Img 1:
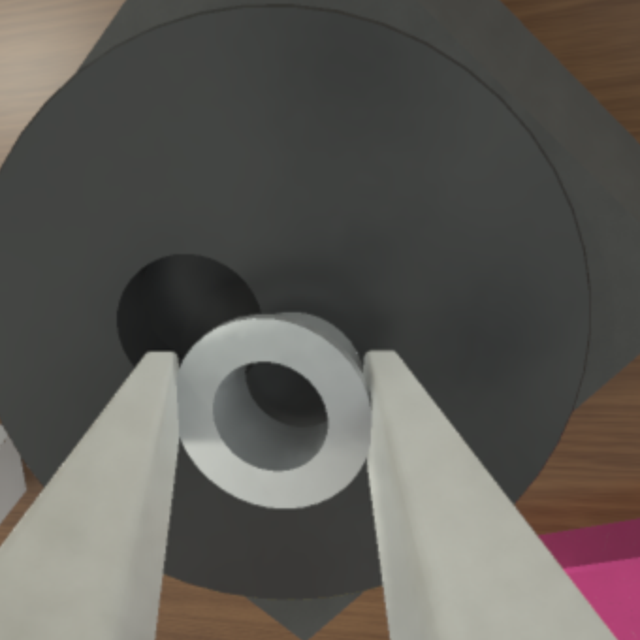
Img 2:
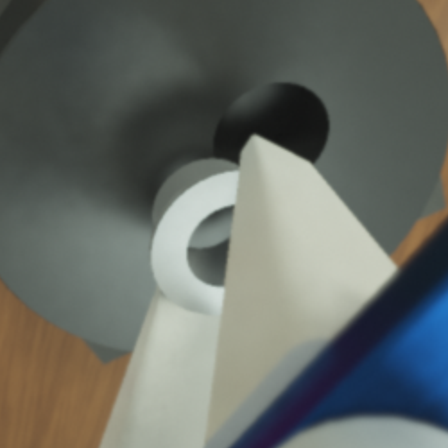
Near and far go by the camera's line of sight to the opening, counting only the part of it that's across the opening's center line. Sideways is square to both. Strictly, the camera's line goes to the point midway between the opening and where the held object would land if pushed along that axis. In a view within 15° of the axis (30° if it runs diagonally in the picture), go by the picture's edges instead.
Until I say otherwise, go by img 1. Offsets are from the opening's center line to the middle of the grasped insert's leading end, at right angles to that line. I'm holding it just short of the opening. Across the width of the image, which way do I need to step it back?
To the left.
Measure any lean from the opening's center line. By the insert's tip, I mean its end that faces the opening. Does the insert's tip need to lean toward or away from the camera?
It needs to lean away from the camera.
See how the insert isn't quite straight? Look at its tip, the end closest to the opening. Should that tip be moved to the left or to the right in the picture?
Left
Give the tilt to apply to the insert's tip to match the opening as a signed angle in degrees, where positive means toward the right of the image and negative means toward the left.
-10°
